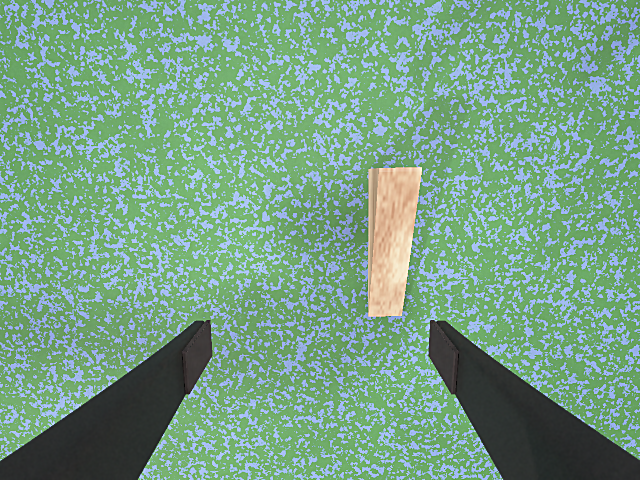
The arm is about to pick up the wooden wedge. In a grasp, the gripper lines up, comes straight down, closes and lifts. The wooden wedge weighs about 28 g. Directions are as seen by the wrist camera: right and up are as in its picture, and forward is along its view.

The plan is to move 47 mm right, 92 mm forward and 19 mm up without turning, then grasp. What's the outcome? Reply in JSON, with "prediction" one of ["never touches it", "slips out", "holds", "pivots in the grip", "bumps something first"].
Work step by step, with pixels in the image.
Open fingertips: [333, 266] and [461, 266]
Their height above the table: 15 mm
Way in: clear.
The fingers overlap it by 6 mm from their tips.
Width at the pads: 22 mm
Once gripped, the pads press on it about 5° from head-on.
Weight: about 28 g
Center of mass: [389, 226], 25 mm horizontally from the middle of where it's gripped
The pads can hold that.
Answer: {"prediction": "holds"}
